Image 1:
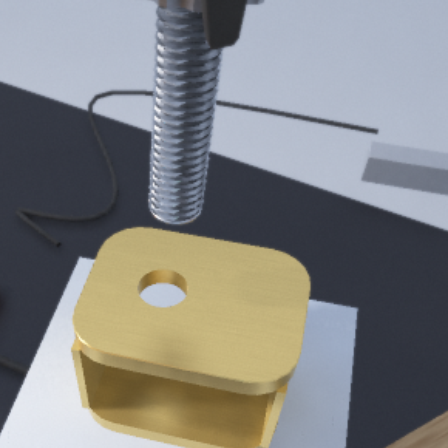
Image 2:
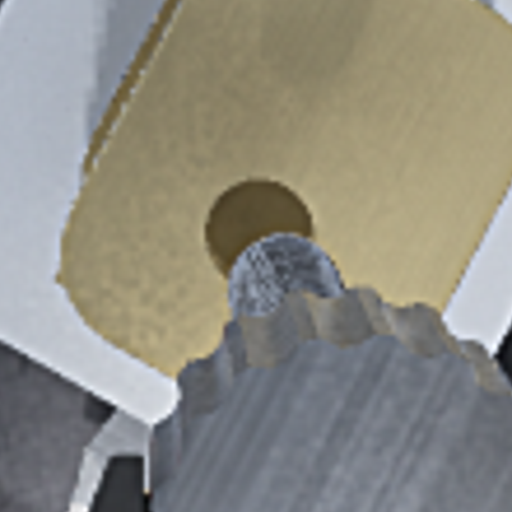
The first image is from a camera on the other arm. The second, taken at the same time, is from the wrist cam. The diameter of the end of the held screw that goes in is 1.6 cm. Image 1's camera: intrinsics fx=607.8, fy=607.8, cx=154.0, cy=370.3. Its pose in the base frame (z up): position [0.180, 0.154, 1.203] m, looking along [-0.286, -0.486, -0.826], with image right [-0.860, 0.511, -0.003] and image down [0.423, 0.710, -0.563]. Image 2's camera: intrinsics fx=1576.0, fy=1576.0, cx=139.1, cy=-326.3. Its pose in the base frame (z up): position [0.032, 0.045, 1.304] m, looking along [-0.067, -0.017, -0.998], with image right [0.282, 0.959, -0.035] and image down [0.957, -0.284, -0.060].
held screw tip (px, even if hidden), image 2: (284, 290)
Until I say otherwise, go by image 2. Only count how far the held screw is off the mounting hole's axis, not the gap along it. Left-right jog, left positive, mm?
2.4 mm
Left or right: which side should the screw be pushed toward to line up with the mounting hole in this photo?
left
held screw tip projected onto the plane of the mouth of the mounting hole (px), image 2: (271, 215)
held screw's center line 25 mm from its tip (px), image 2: (302, 351)
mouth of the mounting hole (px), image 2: (259, 234)
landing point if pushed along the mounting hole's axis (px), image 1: (172, 290)
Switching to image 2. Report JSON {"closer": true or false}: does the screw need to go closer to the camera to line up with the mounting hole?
{"closer": false}
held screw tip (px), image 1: (175, 207)
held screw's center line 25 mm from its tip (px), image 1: (181, 133)
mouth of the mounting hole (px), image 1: (162, 287)
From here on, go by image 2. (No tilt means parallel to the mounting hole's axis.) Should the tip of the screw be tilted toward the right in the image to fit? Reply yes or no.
yes
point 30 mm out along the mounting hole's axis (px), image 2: (268, 297)
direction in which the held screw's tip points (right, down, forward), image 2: [0.00, 0.09, 1.00]
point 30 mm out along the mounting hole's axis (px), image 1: (163, 221)
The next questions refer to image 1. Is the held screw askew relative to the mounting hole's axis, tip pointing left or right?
left
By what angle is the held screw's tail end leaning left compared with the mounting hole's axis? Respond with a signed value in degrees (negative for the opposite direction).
-2
